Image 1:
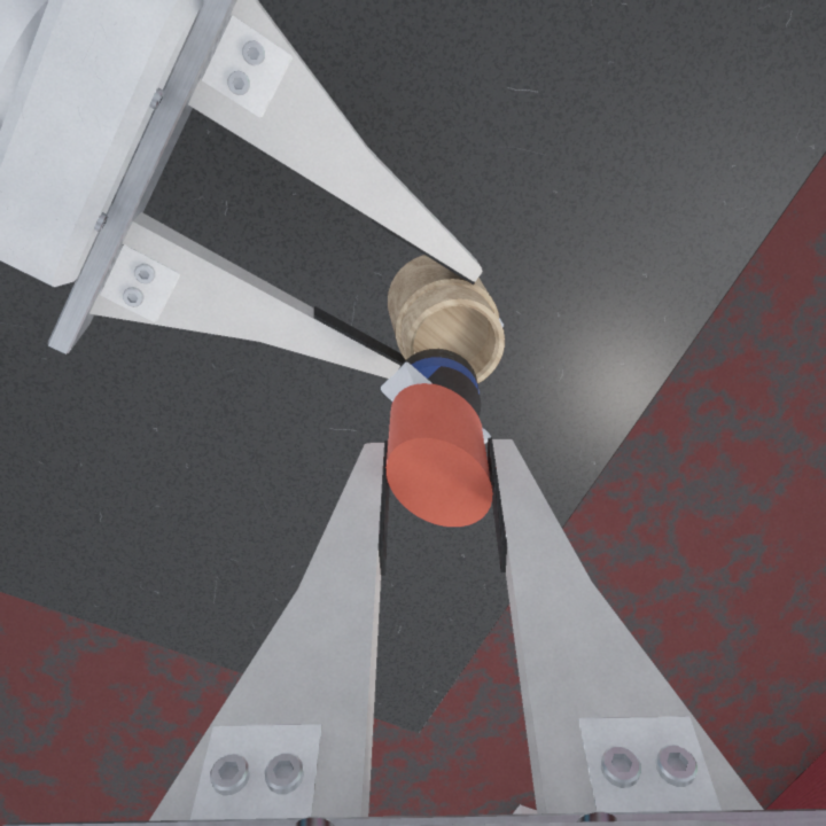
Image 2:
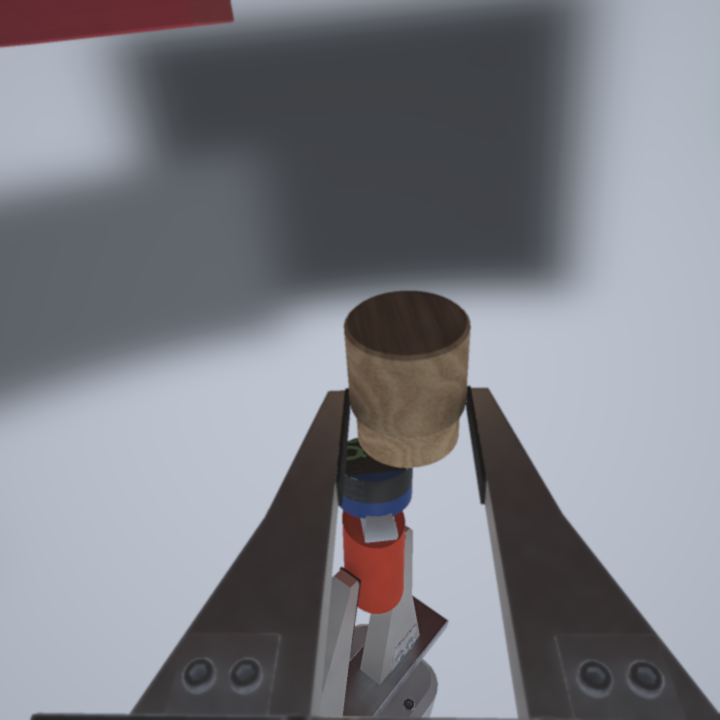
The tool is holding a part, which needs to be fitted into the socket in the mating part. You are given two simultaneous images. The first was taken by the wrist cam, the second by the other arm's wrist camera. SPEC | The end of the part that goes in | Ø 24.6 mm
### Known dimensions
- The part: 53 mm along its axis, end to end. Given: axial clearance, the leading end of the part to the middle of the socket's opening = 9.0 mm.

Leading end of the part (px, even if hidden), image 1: [435, 385]
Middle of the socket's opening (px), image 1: [455, 346]
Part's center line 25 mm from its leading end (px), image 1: [437, 426]
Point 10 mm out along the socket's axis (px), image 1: [461, 361]
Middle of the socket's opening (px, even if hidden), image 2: [407, 431]
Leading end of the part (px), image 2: [372, 457]
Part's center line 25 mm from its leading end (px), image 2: [373, 519]
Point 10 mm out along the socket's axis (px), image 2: [408, 455]
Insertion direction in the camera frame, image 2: [-0.05, -0.80, -0.60]
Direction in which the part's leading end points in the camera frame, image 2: [-0.01, -0.88, -0.47]
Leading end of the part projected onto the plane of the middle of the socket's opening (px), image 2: [371, 435]
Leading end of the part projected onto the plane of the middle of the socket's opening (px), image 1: [430, 372]
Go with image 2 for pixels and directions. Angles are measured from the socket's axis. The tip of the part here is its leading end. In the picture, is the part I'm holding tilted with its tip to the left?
No
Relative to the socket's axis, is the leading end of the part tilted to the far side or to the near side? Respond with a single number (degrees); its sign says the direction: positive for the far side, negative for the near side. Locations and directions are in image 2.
9
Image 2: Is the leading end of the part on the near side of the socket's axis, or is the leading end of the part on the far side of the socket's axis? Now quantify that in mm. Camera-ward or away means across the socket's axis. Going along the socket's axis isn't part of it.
1 mm to the near side
